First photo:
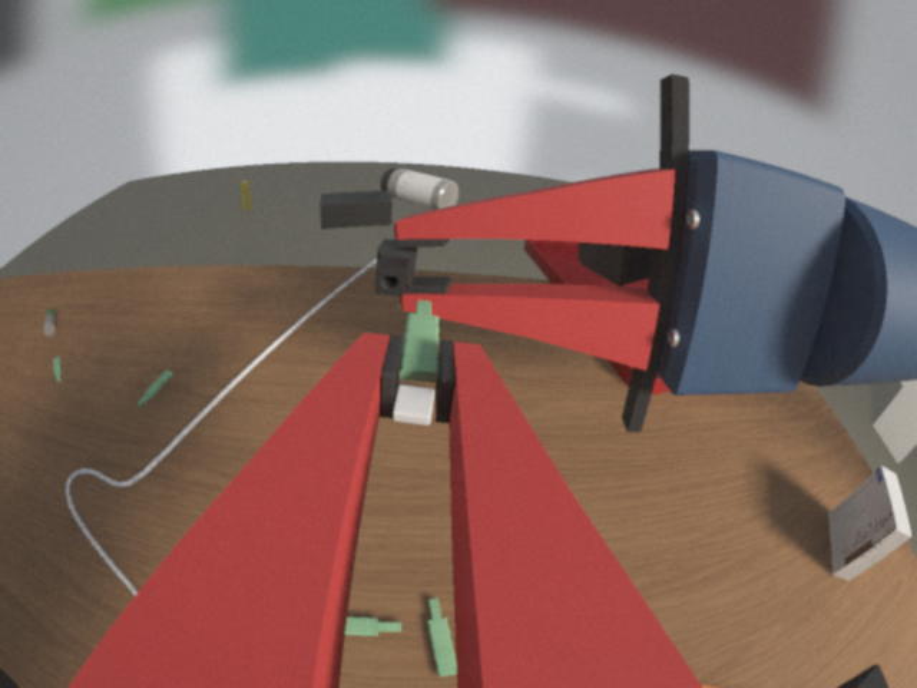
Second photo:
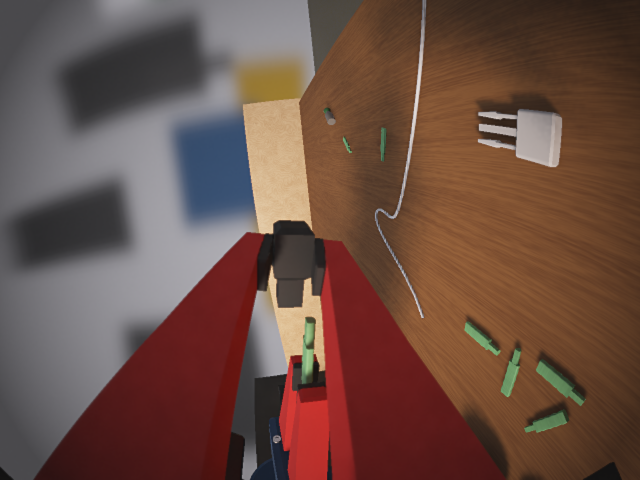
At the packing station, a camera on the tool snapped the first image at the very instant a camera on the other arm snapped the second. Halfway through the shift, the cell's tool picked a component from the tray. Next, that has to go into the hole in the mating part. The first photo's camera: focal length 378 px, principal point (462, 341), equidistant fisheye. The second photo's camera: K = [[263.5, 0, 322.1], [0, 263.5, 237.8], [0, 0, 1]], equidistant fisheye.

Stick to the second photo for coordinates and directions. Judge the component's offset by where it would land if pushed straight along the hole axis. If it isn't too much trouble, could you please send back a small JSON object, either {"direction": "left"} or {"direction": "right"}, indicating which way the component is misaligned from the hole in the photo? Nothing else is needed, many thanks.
{"direction": "right"}

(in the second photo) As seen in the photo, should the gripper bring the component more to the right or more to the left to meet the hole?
It should bring it more to the left.

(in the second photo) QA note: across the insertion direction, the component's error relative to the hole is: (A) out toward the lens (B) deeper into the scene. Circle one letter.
A

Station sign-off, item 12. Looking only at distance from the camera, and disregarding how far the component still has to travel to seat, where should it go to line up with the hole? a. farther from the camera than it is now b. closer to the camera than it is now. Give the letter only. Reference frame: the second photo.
a

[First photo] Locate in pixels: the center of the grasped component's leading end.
(424, 304)

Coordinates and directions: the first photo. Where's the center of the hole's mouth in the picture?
(389, 281)

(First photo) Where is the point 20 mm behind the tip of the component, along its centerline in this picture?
(420, 345)

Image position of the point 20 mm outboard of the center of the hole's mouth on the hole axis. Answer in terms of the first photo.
(376, 313)

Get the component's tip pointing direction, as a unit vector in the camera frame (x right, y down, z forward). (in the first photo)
[-0.06, -0.50, 0.87]

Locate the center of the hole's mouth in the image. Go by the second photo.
(288, 301)

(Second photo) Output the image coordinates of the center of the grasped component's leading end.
(309, 319)

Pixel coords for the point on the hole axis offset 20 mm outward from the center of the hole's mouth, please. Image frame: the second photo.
(286, 348)

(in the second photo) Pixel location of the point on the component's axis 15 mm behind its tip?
(307, 357)

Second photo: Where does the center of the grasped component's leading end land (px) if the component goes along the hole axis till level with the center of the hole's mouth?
(309, 317)

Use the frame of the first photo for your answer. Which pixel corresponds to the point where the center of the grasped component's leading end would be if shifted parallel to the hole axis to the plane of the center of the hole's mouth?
(424, 303)
